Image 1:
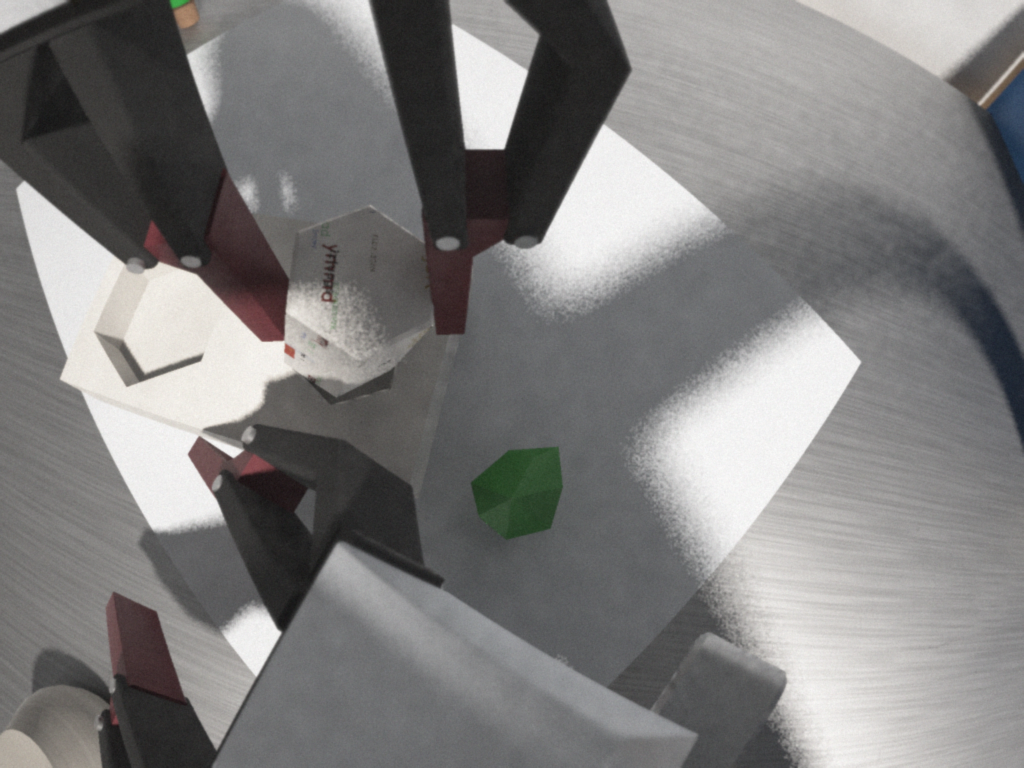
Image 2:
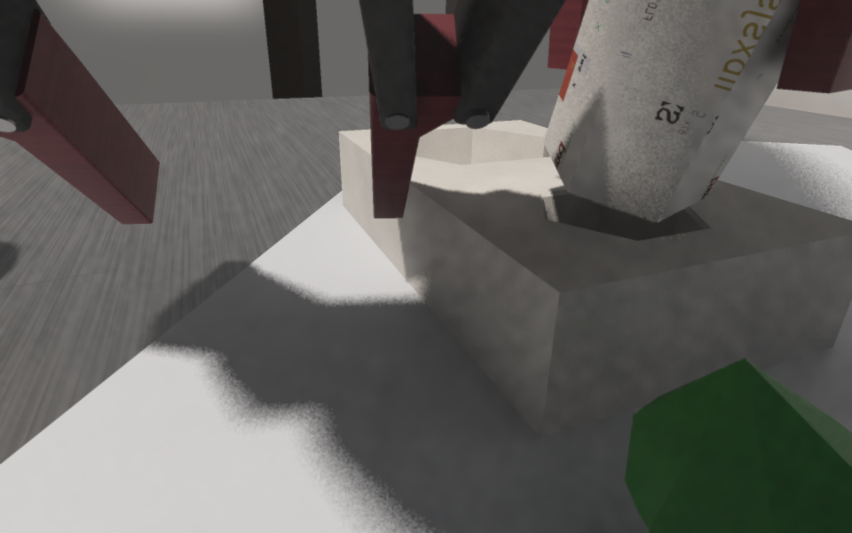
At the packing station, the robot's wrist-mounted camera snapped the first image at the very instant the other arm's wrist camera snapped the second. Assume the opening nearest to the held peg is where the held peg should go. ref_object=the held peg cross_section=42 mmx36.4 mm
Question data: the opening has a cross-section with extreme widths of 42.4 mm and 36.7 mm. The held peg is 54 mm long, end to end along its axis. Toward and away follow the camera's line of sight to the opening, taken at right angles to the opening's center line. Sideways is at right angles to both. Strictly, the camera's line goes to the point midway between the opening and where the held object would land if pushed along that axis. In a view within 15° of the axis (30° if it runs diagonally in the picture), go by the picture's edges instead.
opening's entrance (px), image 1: (348, 348)
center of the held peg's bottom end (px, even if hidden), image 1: (339, 336)
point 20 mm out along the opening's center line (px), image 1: (335, 324)
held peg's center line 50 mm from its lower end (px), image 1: (361, 281)
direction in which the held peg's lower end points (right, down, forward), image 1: [-0.42, 0.20, 0.89]
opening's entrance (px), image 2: (618, 209)
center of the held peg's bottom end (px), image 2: (621, 172)
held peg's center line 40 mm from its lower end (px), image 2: (696, 8)
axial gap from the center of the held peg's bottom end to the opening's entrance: 9 mm
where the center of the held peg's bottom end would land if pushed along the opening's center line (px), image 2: (615, 207)
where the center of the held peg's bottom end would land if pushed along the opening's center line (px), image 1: (345, 347)
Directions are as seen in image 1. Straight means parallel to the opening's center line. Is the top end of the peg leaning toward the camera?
Yes
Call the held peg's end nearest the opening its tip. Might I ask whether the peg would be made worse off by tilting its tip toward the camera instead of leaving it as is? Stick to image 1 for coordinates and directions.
No
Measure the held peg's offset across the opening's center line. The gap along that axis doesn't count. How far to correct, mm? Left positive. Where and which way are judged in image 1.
-1 mm
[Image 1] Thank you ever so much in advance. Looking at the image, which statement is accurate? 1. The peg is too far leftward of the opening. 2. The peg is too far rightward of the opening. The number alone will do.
1
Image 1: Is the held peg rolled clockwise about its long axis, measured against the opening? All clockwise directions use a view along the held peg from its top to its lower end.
no
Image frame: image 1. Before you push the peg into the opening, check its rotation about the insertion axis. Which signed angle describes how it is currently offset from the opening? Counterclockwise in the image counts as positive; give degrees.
+15°
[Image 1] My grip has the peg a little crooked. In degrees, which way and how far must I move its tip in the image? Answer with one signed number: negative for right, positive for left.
-14°
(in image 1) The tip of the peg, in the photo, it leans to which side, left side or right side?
left
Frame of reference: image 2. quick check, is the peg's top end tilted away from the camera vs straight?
no
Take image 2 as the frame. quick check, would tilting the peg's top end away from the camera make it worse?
no
